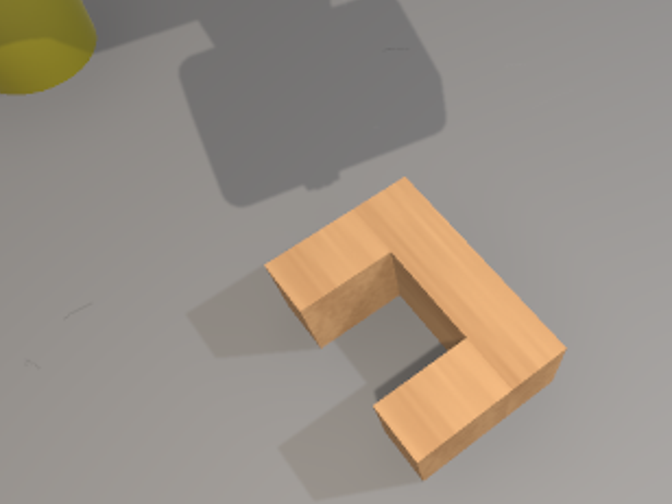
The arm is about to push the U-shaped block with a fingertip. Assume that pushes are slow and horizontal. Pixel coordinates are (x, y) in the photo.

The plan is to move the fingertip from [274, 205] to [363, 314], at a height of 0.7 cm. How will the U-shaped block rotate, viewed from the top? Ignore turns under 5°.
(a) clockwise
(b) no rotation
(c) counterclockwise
c
